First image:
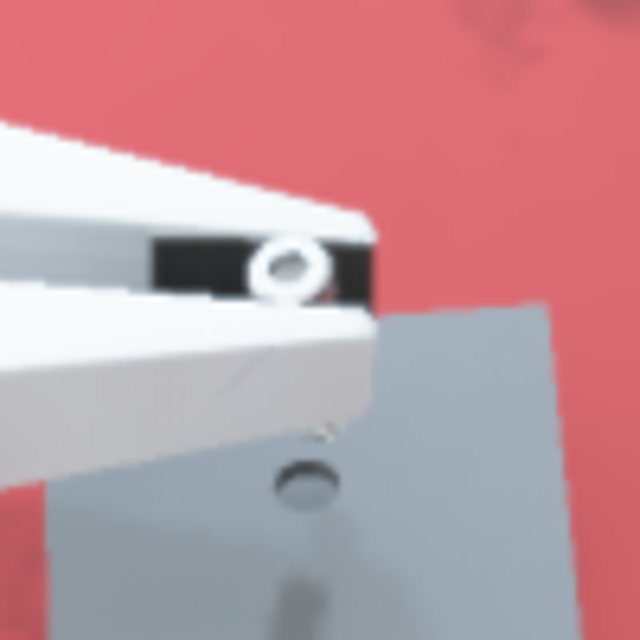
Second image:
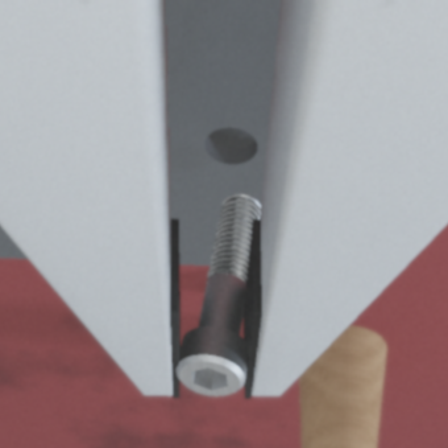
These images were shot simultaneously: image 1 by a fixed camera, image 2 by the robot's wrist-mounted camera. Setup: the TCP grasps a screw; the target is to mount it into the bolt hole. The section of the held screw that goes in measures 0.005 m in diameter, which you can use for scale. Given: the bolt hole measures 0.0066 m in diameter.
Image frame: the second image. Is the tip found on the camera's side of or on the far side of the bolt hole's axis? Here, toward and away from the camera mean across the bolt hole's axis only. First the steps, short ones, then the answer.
The second image: tip at (242, 207), bolt hole at (231, 146)
The first image: tip at (321, 420), bolt hole at (306, 486)
Let g be the gap along the axis, d the offset away from the second image's camera, and s the offset to the right in the second image
s ≈ 2.0 mm
In the second image it looks 6.9 mm out along the axis: 0.76 g + 0.65 d - 0.01 s = 6.9
In the first image it looks 1.9 mm across the axis (right is positive): 1.0 d + 0.09 s = 1.9
Solving: g = 7.6 mm, d = 1.7 mm
Answer: far side
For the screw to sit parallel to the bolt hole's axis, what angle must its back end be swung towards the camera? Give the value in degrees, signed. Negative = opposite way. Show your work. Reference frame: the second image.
If it were straight, the screw would be seen about 52° from end-on
It's seen about 48° from end-on
Its back end leans 52 - 48 = 4° towards the camera, so its tip points away from the camera
Answer: -4
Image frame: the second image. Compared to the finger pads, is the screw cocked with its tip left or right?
right
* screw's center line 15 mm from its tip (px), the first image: (301, 330)
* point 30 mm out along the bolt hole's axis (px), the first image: (291, 284)
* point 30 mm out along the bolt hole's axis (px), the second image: (212, 359)
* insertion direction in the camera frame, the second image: [0.08, -0.91, 0.40]
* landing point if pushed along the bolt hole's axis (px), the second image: (246, 157)
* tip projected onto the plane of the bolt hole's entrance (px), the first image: (324, 470)
